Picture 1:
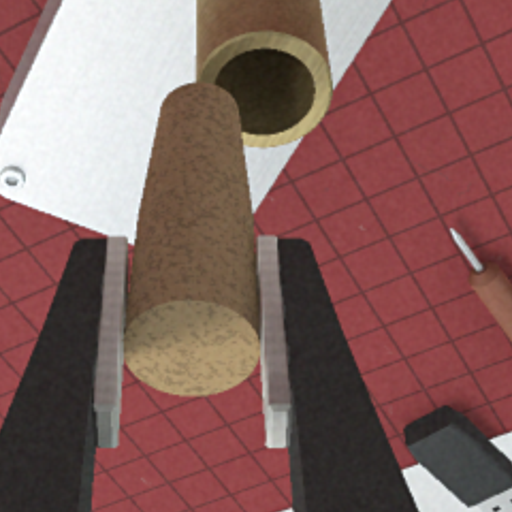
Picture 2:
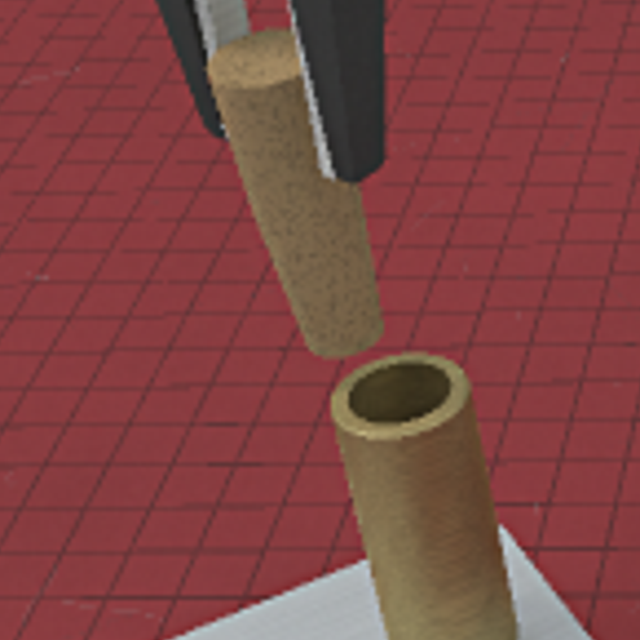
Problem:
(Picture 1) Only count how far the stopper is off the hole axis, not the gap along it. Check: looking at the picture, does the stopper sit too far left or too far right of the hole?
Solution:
Too far left
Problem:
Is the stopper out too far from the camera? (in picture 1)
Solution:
No
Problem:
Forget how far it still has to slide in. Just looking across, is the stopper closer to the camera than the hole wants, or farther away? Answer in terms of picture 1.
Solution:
closer
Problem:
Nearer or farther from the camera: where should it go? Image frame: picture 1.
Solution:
farther
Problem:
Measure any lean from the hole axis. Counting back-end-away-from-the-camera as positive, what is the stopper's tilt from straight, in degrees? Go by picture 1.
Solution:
2 degrees
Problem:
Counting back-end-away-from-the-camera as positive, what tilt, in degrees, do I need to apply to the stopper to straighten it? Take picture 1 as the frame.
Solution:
-2 degrees
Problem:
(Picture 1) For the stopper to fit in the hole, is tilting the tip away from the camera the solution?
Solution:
Yes
